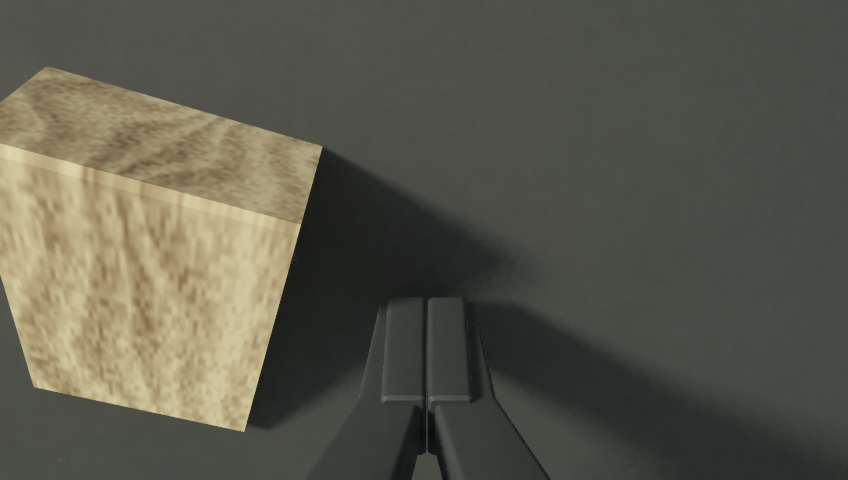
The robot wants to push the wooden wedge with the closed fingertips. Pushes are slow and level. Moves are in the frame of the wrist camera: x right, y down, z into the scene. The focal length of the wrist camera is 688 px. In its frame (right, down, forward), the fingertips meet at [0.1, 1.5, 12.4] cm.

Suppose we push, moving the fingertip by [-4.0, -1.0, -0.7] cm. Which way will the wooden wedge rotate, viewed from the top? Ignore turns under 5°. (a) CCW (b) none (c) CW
b
